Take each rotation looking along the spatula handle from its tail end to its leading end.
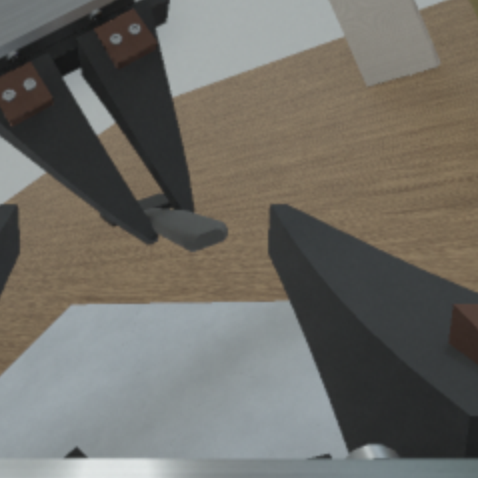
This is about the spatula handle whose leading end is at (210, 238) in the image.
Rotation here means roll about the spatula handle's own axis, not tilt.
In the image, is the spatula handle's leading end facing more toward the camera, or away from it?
toward

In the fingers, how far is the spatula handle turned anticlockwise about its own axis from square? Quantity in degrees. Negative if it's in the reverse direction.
13
